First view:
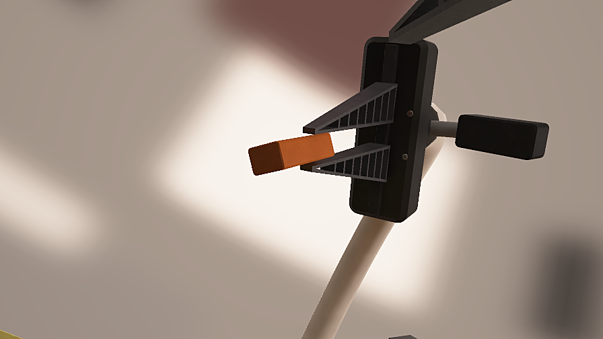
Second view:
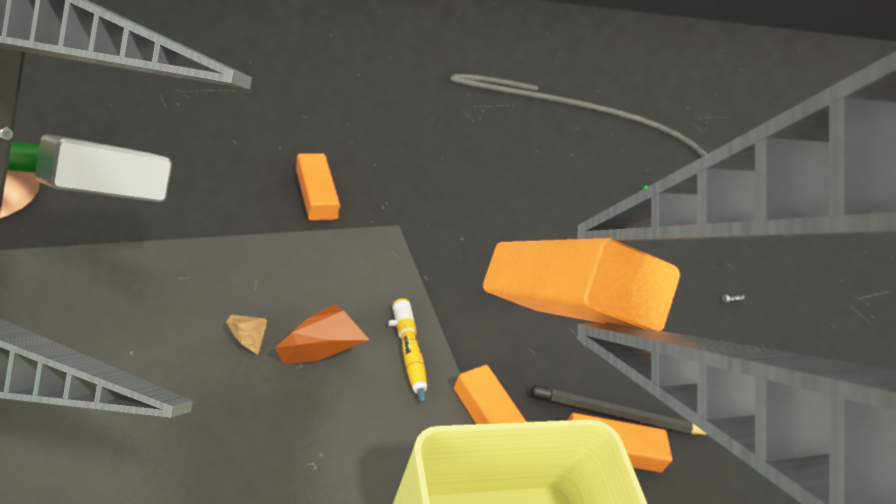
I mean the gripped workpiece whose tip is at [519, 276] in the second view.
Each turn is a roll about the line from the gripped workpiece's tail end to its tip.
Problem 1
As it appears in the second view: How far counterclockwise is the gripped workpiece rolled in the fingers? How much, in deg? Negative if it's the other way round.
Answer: -20
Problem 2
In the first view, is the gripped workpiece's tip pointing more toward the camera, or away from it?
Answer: toward
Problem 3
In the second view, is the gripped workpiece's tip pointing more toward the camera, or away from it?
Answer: away
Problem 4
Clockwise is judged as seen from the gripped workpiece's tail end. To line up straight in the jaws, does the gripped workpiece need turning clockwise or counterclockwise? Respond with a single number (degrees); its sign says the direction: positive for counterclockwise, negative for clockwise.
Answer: +20
